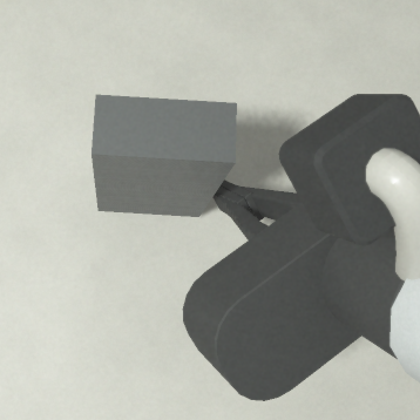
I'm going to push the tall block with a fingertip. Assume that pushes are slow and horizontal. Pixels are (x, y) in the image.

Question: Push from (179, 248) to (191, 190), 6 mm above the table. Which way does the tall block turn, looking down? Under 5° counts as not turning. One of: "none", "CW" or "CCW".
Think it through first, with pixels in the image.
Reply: In the image, it goes mostly up.
The center of mass is at (156, 165). Projected to the push's height, it's at (150, 190).
The push's line passes right of the center of mass.
Pushing up, right of the center of mass, turns it counterclockwise.
Answer: CCW
